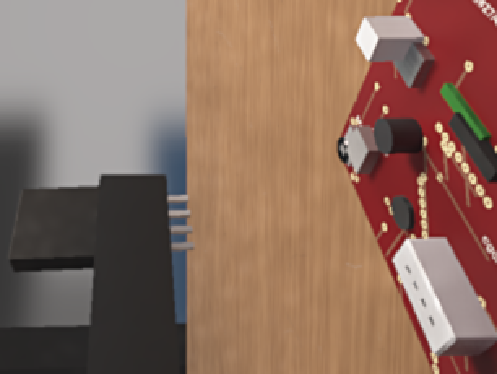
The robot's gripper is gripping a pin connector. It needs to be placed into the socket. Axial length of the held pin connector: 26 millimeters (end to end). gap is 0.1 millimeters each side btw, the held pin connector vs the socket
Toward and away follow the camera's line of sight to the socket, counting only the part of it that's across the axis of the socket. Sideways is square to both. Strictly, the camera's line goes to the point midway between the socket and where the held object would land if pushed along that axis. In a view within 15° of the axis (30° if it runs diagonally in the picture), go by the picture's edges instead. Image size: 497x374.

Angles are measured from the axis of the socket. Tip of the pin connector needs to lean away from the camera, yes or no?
Yes
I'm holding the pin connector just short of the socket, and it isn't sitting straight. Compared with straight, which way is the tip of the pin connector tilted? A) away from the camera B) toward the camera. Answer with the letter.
B
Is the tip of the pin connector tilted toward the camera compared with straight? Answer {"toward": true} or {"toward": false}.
{"toward": true}
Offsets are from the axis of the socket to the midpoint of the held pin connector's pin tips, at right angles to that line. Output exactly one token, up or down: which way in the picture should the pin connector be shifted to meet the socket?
down
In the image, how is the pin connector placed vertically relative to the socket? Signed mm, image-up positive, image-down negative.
+10.8 mm
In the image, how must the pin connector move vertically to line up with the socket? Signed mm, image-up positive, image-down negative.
-10.8 mm
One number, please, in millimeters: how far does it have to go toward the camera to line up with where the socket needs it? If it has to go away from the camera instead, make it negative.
-10.4 mm
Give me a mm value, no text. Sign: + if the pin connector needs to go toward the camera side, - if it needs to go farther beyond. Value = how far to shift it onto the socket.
-10.4
